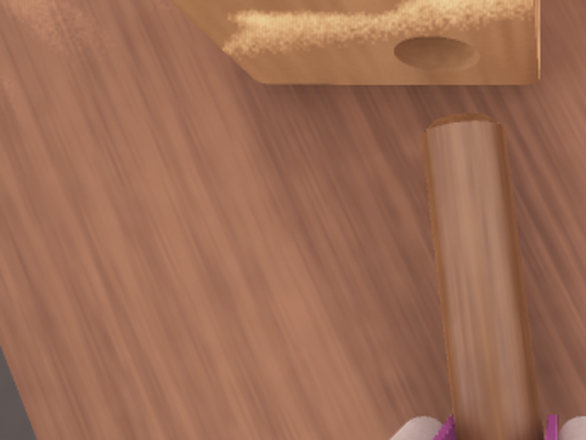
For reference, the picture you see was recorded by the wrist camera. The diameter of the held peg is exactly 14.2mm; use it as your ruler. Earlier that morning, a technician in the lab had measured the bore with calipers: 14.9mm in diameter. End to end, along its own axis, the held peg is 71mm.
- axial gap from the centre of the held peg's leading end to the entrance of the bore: 12.9 mm
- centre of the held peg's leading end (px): (462, 122)
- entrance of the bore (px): (437, 55)

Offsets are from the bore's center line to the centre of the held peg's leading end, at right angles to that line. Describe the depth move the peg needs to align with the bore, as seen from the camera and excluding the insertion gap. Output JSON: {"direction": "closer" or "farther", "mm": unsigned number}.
{"direction": "farther", "mm": 2.2}

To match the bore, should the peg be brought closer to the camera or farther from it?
Farther
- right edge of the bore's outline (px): (479, 57)
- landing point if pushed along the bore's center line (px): (463, 51)
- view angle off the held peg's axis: 73 degrees
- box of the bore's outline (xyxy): [393, 36, 479, 71]
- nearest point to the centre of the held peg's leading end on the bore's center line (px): (435, 125)

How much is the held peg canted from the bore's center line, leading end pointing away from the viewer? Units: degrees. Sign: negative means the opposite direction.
-1

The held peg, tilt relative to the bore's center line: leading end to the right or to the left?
left

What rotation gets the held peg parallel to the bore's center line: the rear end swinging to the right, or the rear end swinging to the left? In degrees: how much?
8 degrees left
